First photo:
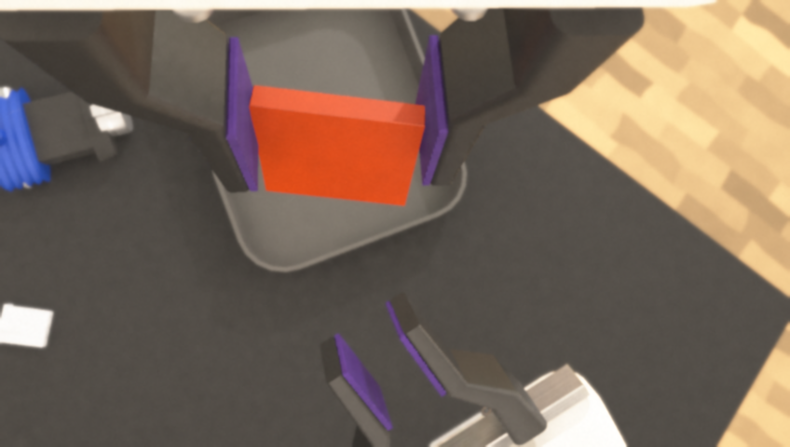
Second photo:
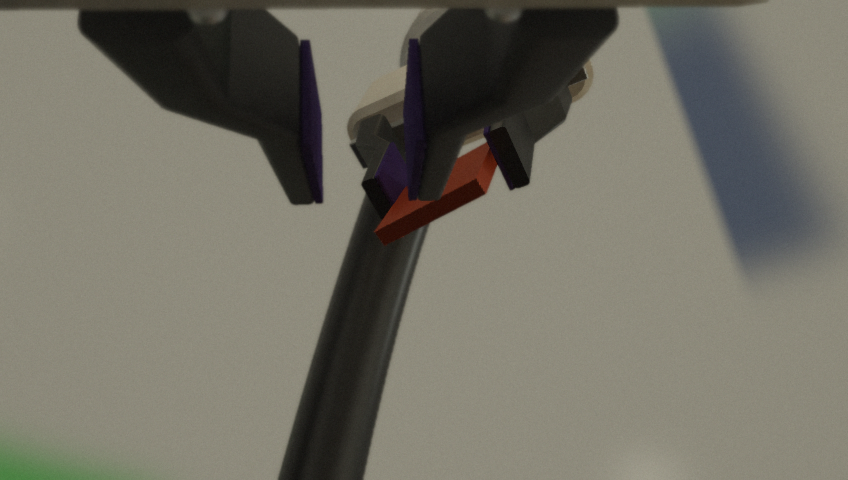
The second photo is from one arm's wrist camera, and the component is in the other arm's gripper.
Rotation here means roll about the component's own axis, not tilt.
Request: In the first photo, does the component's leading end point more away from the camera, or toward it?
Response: Away
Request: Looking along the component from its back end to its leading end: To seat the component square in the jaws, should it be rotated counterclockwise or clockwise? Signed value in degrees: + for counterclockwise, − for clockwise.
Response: +8
